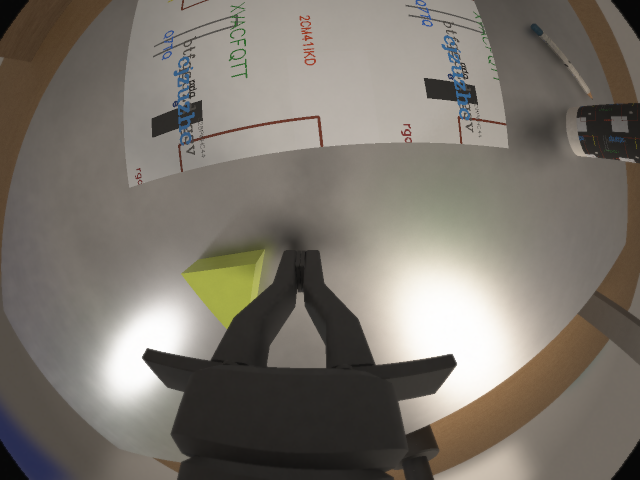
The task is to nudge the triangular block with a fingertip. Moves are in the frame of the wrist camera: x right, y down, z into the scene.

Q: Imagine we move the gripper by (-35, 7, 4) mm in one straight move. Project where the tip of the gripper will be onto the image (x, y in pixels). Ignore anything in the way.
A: (248, 272)

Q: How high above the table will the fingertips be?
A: 10 mm

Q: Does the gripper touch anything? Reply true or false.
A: true
